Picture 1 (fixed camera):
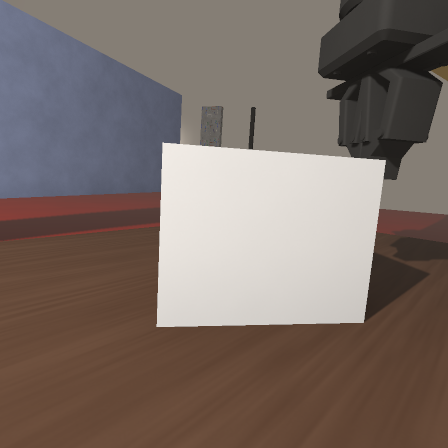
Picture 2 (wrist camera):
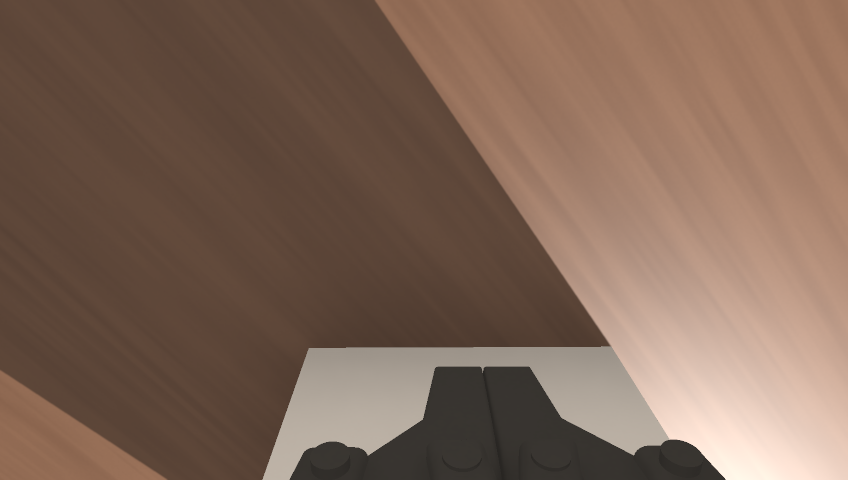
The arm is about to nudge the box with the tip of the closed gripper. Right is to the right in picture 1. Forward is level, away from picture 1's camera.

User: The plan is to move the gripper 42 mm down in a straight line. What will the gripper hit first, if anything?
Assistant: Nothing
